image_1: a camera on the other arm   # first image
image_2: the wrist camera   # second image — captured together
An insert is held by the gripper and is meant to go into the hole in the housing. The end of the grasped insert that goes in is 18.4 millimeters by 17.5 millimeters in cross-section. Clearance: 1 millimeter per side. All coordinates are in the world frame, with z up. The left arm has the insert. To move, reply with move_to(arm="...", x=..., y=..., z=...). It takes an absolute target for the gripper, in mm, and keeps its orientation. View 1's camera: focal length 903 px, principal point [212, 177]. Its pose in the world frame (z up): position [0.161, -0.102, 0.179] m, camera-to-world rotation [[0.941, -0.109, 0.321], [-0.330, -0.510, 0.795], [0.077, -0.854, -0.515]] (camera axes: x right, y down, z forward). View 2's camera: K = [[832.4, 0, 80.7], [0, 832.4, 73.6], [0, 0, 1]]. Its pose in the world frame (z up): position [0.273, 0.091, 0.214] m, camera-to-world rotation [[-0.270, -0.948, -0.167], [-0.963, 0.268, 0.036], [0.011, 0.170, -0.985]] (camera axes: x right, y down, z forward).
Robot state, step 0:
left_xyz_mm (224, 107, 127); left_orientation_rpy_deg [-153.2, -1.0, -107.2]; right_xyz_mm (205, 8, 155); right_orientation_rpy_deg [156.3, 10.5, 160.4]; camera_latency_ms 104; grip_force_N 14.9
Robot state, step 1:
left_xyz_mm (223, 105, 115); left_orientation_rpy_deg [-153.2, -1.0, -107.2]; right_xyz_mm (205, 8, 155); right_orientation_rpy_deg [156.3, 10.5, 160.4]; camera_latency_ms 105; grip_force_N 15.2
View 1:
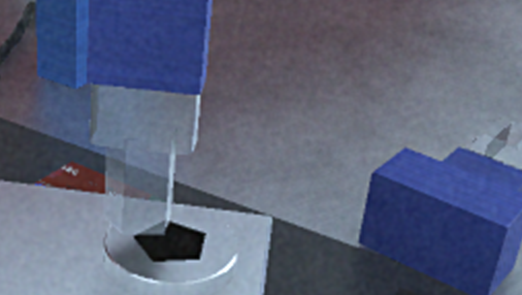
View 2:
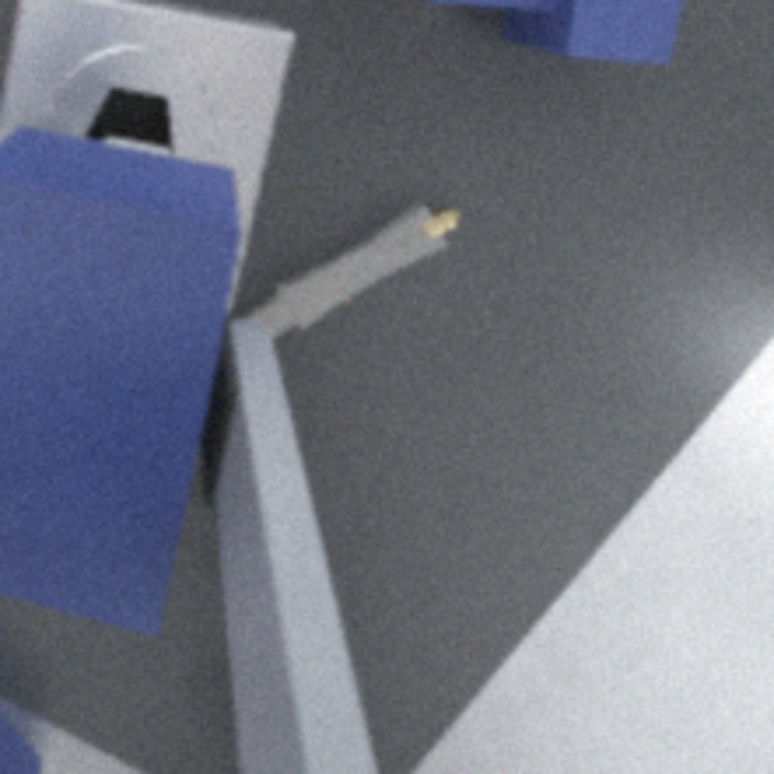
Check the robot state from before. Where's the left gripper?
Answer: (223, 105, 115)
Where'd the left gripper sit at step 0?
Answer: (224, 107, 127)
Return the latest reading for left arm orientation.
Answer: [-153.2, -1.0, -107.2]
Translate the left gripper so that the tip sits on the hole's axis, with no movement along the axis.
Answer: move_to(arm="left", x=232, y=103, z=115)
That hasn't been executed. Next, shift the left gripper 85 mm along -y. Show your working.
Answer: Now at (223, 105, 115)
Move by (0, -85, 0)
x: 223 + 0 = 223
y: 105 - 85 = 20
z: 115 + 0 = 115
Answer: move_to(arm="left", x=223, y=20, z=115)
